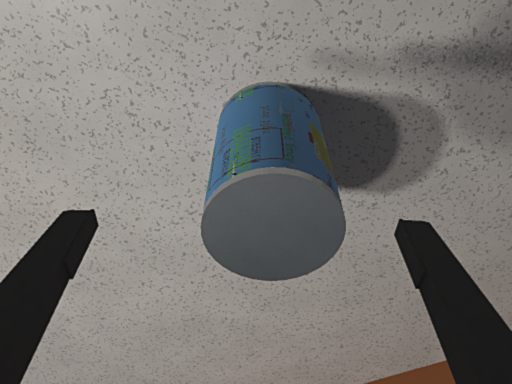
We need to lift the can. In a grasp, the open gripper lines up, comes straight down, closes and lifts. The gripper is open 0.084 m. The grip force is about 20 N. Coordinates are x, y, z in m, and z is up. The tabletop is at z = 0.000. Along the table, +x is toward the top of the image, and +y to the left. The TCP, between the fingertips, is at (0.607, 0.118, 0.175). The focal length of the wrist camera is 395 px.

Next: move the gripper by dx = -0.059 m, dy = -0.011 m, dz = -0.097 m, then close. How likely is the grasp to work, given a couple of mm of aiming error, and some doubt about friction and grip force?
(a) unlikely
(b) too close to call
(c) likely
c

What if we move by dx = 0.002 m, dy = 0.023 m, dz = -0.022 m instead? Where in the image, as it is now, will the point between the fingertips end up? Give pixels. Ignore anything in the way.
(176, 171)

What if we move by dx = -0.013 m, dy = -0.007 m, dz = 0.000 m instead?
(272, 255)
